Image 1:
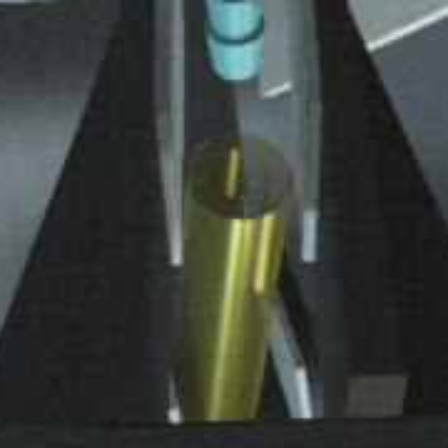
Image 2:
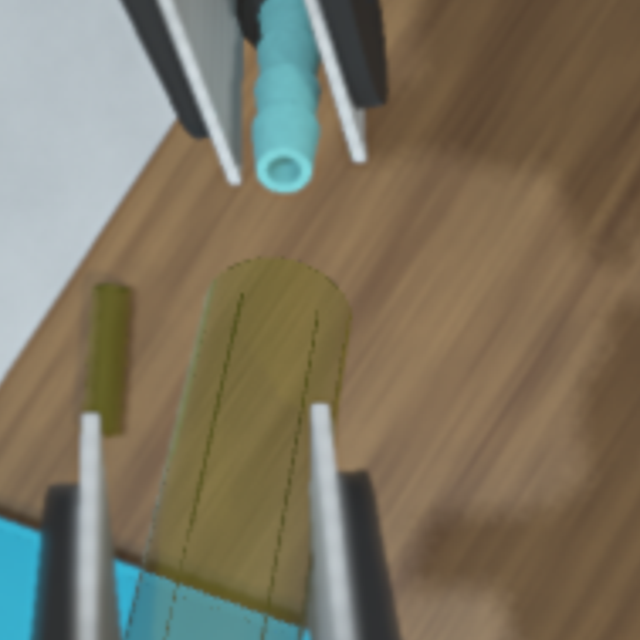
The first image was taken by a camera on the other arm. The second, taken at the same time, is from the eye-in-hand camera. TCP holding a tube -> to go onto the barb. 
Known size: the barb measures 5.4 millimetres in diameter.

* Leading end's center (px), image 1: (240, 173)
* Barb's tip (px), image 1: (236, 62)
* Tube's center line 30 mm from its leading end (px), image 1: (219, 347)
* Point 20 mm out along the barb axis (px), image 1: (240, 198)
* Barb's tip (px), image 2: (283, 170)
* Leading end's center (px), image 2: (278, 311)
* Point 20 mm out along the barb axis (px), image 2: (275, 349)
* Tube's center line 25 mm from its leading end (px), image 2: (224, 585)
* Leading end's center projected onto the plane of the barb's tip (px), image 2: (284, 170)
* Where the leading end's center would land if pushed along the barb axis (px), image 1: (236, 62)
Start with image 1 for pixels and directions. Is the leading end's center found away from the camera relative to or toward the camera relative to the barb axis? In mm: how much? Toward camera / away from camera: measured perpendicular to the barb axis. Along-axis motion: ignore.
0.0 mm
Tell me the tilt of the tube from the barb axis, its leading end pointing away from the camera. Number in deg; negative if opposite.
+1
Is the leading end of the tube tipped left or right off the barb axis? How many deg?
Right, 5°
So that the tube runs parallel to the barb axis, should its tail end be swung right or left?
Right
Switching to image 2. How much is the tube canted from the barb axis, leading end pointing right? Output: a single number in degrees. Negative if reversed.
+6
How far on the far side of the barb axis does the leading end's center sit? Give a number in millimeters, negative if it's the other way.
0.0
